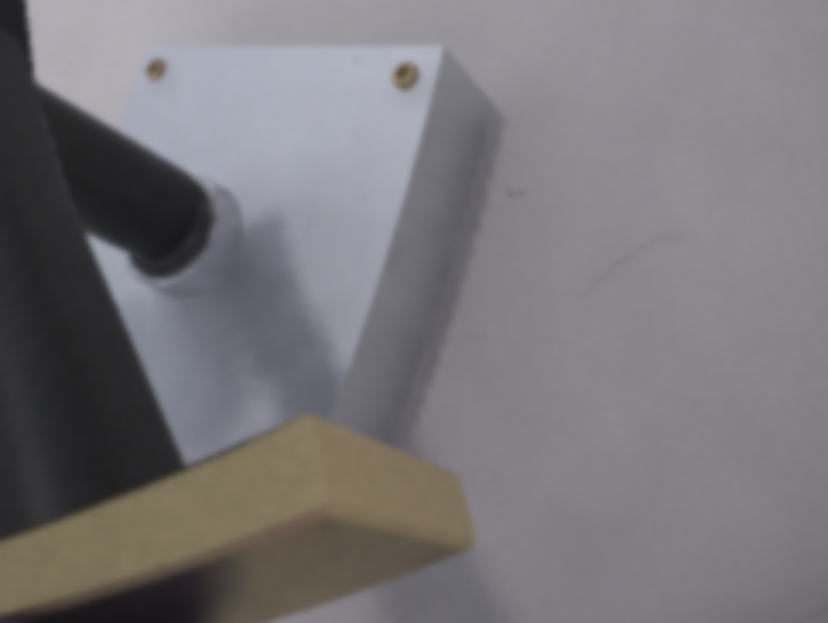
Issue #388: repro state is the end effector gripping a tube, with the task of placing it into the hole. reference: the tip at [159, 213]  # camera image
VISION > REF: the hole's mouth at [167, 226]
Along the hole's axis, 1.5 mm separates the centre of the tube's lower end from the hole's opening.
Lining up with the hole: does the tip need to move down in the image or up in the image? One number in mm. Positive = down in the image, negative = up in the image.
1.2
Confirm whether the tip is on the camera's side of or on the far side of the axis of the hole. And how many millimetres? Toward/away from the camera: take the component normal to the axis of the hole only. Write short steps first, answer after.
Tip at [159, 213], hole at [167, 226]
Gap along the axis ≈ 1.5 mm
Pushed straight in, it lands at [164, 216]
Its miss has a component of 7.4 px away from the camera
Scale that way ≈ 4.07 px/mm
Offset = 7.4 / 4.07 = 1.8 mm
Answer: 1.8 mm to the far side
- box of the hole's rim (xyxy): [127, 176, 211, 277]
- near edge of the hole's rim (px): [201, 245]
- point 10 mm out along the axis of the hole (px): [129, 205]
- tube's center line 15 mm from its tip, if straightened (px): [100, 180]
